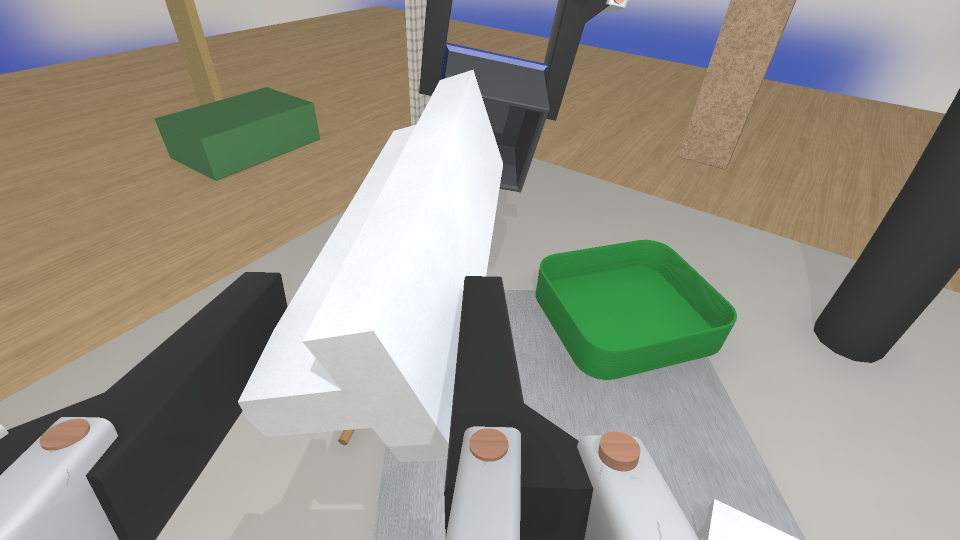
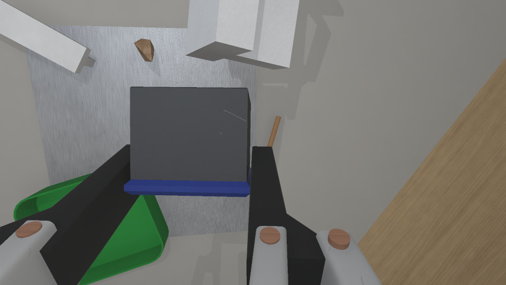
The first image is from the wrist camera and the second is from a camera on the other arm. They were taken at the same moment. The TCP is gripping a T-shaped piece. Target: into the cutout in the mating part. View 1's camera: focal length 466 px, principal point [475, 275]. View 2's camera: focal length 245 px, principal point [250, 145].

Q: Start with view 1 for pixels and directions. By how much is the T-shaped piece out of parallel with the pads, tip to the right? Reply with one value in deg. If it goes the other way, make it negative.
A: +5

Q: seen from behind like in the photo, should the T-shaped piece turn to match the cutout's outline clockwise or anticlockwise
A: clockwise

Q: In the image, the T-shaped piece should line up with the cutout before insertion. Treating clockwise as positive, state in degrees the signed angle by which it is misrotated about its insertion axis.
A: -30°

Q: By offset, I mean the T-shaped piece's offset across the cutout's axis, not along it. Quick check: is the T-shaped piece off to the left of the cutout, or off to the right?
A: It's off to the left.

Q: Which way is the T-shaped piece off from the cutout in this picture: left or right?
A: left

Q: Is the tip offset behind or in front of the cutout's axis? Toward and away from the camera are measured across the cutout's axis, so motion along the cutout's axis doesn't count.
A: In front

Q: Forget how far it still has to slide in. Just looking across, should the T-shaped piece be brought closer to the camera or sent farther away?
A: farther away

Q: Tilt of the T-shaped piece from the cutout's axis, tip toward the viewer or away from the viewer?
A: Away

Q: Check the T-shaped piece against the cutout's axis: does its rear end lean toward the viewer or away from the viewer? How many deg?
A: 7 deg toward

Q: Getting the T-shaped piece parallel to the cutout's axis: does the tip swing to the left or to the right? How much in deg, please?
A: 6 deg left

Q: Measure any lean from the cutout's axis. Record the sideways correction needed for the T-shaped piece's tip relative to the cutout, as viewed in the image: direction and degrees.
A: Left, 6°
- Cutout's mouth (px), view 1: [485, 145]
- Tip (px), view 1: [443, 132]
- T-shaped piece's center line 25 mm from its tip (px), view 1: [430, 164]
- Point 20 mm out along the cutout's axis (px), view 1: [485, 175]
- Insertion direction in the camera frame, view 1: [0.02, -0.75, 0.66]
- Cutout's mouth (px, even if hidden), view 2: [201, 96]
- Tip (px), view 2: [243, 60]
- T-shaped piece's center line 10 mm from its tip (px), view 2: [246, 32]
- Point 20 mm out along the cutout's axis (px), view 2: [202, 48]
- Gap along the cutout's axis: 12.4 mm
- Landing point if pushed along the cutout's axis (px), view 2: [242, 92]
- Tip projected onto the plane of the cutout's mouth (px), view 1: [445, 115]

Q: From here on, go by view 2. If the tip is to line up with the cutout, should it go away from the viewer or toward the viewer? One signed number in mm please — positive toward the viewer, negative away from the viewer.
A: -12.3

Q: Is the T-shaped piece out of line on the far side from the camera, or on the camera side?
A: On the camera side, 12.3 mm.

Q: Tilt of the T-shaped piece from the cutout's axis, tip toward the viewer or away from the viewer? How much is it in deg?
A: 7 deg away

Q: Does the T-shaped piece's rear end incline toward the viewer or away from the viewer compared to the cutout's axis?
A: Toward
